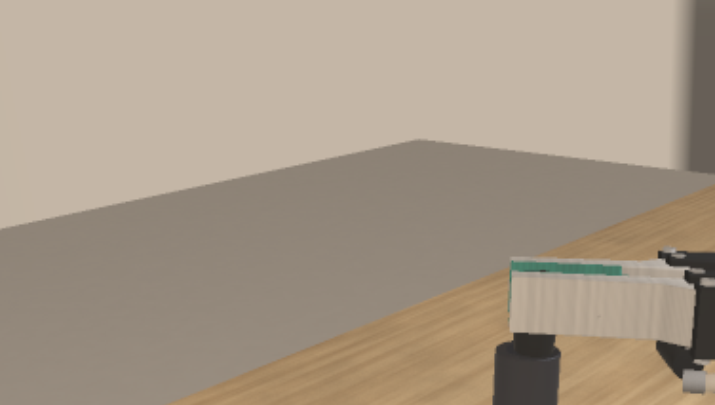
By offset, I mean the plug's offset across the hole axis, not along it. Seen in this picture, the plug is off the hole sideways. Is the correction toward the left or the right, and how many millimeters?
Toward the left, 1.8 mm
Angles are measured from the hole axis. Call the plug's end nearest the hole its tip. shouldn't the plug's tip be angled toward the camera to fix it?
yes
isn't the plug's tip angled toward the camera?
no
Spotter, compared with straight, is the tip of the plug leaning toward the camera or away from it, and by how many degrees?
Away from the camera, 8.3°
